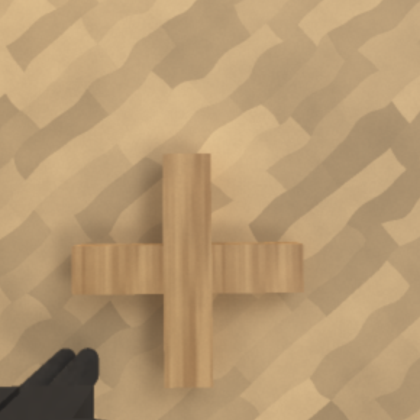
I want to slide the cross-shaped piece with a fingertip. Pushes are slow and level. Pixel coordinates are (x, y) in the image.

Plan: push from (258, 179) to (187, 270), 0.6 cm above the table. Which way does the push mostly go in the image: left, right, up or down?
down

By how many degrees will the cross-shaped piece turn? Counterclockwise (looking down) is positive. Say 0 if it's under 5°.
0
